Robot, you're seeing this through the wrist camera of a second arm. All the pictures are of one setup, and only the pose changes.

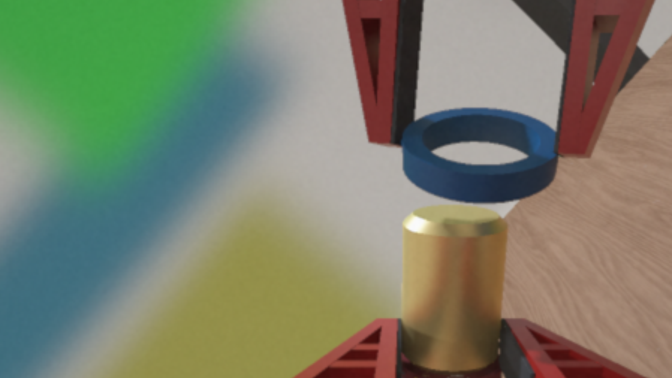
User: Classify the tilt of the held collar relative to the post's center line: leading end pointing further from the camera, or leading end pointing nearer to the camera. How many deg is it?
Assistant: Further, 17°

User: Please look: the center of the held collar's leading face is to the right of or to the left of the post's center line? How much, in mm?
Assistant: Right, 4.1 mm

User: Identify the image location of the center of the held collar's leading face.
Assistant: [478, 166]

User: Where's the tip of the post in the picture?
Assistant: [455, 213]

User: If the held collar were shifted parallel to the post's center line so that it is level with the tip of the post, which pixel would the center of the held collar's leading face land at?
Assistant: [475, 215]

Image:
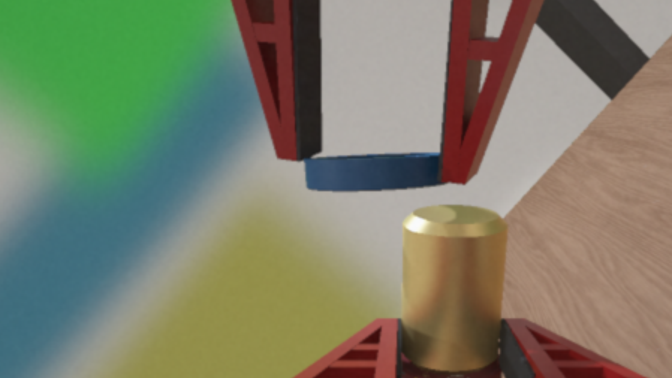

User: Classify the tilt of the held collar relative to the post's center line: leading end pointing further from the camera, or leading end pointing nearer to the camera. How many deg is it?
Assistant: Nearer, 6°

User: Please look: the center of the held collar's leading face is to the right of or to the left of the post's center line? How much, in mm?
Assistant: Left, 16.2 mm

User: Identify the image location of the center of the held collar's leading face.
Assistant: [378, 185]

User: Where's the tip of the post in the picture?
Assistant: [455, 213]

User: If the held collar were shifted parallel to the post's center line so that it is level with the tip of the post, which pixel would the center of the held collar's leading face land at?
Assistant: [378, 206]

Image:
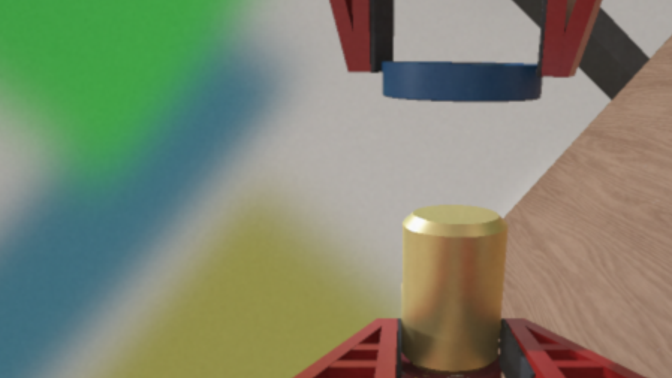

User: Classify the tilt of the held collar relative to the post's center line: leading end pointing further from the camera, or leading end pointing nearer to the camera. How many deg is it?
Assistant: 0°

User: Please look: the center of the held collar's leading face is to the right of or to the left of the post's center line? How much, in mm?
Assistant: 0.0 mm

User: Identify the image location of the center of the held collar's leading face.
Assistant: [460, 96]

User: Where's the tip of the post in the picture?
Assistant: [455, 213]

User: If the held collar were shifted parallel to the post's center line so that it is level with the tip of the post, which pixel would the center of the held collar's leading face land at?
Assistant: [455, 213]

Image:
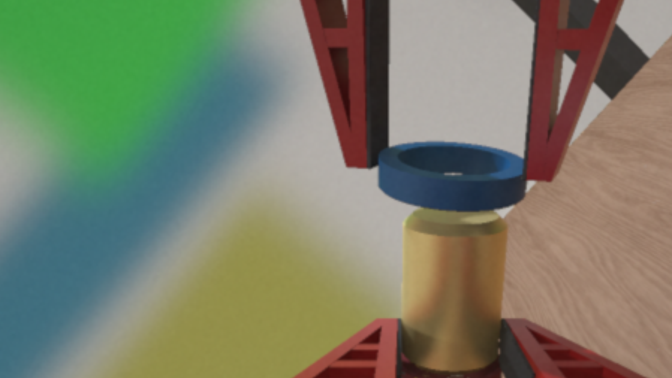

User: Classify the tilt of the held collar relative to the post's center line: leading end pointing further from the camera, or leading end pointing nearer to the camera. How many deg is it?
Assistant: Further, 6°

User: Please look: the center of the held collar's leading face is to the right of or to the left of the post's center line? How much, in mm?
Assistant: Left, 1.1 mm

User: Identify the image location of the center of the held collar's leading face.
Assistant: [451, 188]

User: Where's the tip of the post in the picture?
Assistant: [455, 213]

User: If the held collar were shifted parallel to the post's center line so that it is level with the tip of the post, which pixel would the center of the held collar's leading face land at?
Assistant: [450, 212]

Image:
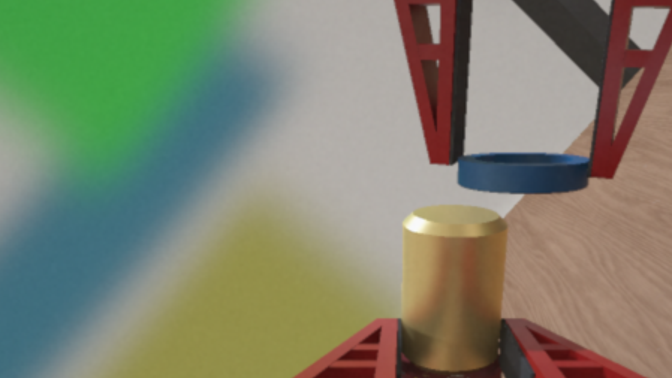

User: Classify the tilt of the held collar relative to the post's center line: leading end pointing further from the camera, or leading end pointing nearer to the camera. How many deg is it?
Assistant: Nearer, 2°

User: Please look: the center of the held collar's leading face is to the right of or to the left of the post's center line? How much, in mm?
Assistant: Right, 13.9 mm

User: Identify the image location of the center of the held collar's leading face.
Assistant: [521, 184]

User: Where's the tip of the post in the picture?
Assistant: [455, 213]

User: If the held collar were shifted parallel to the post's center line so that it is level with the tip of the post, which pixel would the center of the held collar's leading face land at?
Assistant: [521, 193]

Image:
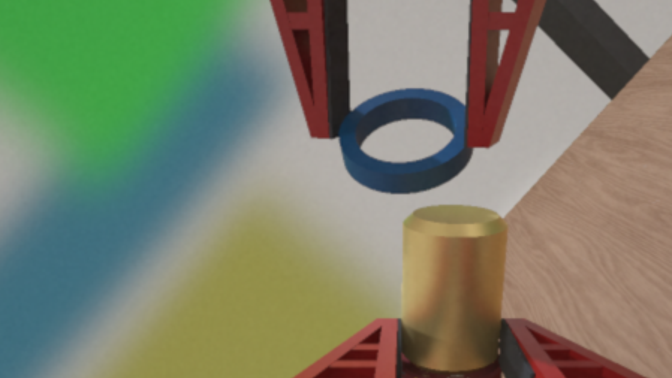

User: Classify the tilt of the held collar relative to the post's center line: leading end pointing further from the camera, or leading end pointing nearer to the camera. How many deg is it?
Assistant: Further, 31°

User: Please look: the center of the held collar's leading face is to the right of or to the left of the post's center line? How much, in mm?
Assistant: Left, 10.7 mm

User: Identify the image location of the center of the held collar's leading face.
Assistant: [408, 150]

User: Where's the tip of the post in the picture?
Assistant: [455, 213]

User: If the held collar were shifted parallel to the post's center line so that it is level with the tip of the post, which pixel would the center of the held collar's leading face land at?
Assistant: [407, 191]

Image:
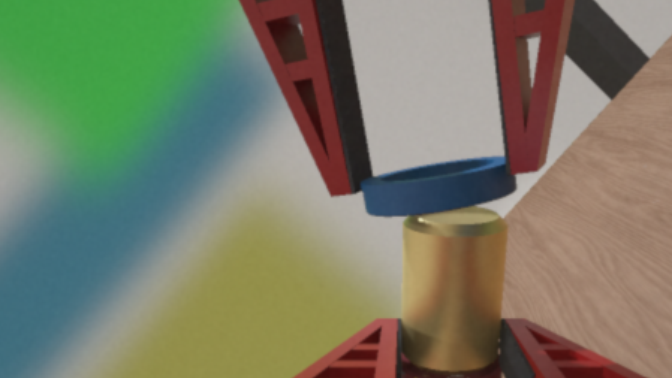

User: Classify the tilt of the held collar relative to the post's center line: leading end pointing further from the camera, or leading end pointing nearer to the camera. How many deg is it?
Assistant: Nearer, 3°

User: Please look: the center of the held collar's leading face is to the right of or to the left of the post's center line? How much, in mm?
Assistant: Left, 3.1 mm

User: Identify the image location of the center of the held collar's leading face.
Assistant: [440, 200]

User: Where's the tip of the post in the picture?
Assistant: [455, 213]

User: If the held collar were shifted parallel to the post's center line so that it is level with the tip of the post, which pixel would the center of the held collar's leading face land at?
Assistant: [440, 217]

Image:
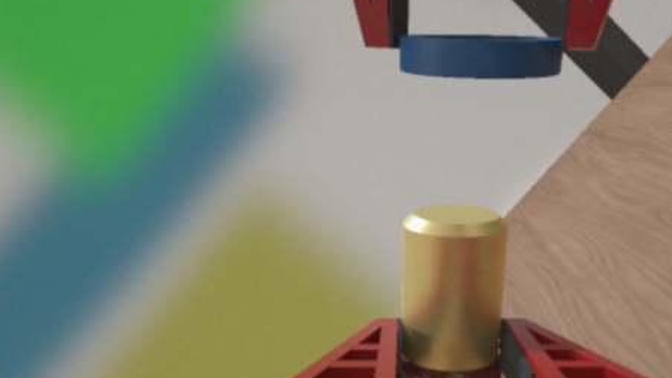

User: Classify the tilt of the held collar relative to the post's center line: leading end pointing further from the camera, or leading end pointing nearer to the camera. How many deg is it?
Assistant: Further, 3°

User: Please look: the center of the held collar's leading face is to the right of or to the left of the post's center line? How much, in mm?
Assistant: Right, 3.2 mm

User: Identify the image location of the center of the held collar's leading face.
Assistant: [479, 71]

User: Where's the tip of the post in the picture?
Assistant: [455, 213]

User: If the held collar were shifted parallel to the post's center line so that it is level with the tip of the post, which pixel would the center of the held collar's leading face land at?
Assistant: [471, 213]
